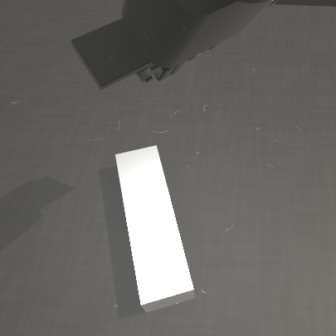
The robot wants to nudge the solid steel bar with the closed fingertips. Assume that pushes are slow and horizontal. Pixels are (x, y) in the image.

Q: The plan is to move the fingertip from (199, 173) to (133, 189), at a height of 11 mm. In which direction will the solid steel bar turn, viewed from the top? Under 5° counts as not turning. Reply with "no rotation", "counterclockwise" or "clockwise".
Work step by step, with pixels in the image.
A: In the image, it goes mostly left.
The center of mass is at (151, 219).
The push's line passes above the center of mass.
Pushing left, above the center of mass, turns it counterclockwise.
Answer: counterclockwise
